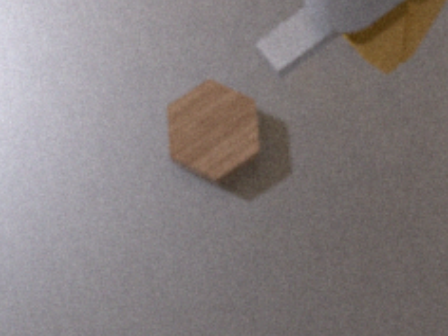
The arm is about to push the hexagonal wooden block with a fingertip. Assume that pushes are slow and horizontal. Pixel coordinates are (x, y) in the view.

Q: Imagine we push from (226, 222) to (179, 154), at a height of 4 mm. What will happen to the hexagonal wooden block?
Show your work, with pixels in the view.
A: In the view, it goes mostly up.
The center of mass is at (213, 131).
The push's line passes left of the center of mass.
Pushing up, left of the center of mass, turns it clockwise.
Answer: It slides, and turns clockwise by about 45° (seen from above).
